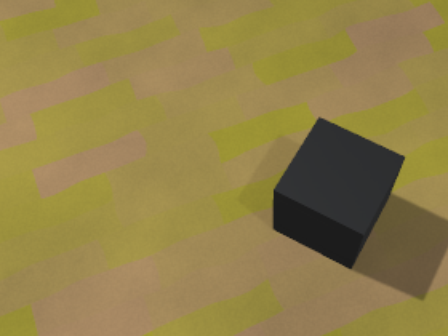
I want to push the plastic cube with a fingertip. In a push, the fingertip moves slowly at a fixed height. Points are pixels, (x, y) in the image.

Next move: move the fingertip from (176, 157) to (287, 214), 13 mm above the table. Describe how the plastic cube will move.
It slides, and turns counterclockwise by about 25° (seen from above).
